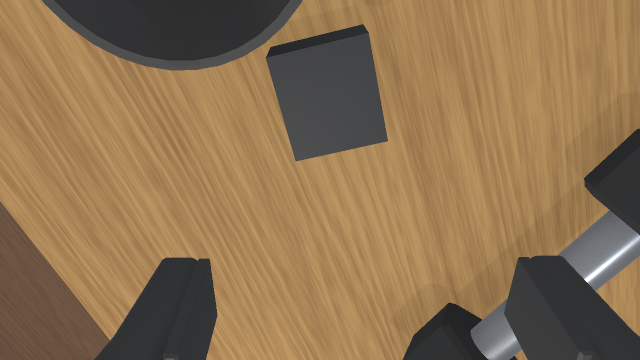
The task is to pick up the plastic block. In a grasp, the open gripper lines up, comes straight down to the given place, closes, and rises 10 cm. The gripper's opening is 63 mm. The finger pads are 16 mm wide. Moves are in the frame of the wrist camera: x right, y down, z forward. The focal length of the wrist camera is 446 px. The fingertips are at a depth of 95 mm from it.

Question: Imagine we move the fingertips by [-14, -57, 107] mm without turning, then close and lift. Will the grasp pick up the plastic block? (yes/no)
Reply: no

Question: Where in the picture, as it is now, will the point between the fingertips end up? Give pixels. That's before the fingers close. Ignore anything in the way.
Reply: [308, 104]
